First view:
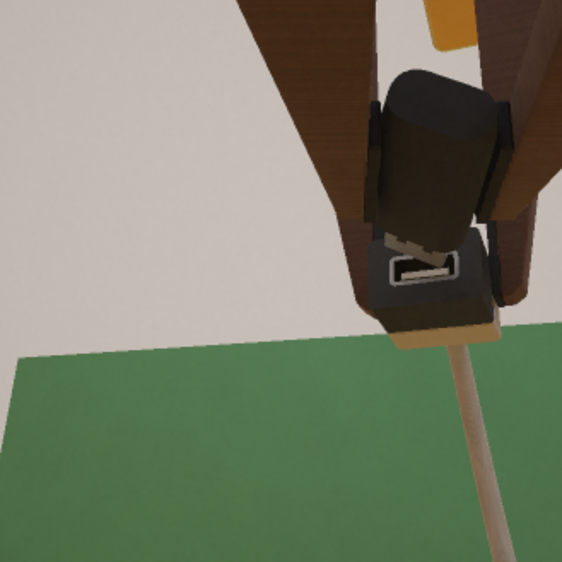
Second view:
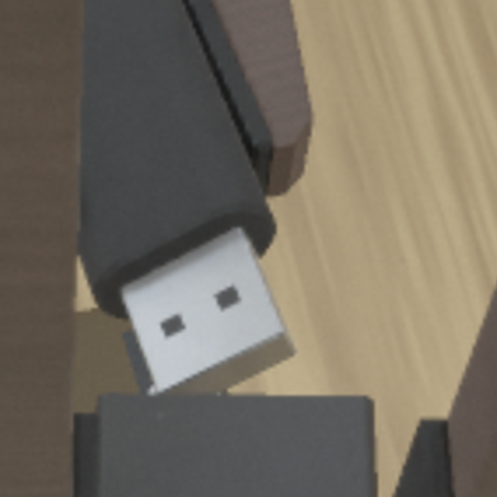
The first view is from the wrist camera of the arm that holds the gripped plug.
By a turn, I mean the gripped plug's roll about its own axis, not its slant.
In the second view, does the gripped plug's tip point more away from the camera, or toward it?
Toward
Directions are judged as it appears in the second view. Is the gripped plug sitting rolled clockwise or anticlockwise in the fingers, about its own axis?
Anticlockwise
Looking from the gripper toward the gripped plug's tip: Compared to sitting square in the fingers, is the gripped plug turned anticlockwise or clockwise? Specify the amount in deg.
Clockwise, 23.6°
